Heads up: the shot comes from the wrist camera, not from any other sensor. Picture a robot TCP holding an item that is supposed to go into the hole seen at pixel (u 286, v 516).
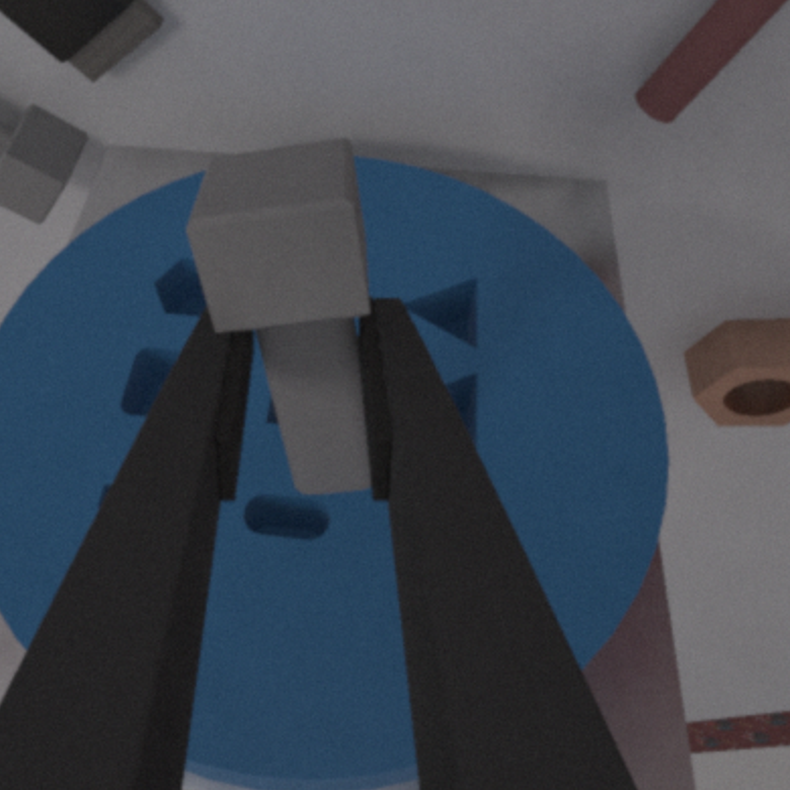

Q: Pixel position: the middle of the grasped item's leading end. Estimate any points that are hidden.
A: (337, 478)

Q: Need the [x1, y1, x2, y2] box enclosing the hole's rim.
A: [243, 494, 329, 539]

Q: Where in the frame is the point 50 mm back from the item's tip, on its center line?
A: (289, 250)

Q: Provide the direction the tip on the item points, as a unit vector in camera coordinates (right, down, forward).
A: [0.17, 0.83, 0.53]

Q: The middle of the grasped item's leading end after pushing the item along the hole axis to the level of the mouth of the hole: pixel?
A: (337, 501)

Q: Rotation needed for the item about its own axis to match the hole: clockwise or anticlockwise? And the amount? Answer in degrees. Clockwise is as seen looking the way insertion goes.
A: clockwise, 7°

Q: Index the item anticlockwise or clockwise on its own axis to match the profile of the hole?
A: clockwise

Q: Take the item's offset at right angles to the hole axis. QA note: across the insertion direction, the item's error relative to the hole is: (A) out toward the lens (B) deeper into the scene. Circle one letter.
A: B

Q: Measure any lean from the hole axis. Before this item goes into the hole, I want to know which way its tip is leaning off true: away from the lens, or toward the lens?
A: Toward the lens

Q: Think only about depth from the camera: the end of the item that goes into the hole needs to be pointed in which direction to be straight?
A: Away from the camera

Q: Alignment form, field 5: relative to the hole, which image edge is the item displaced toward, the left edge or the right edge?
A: Right edge

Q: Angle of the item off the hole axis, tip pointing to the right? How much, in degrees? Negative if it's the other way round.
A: 8

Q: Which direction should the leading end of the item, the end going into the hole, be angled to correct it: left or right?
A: left

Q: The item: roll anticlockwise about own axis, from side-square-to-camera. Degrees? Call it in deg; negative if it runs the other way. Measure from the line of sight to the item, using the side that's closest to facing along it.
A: -9

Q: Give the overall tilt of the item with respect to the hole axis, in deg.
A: 21°
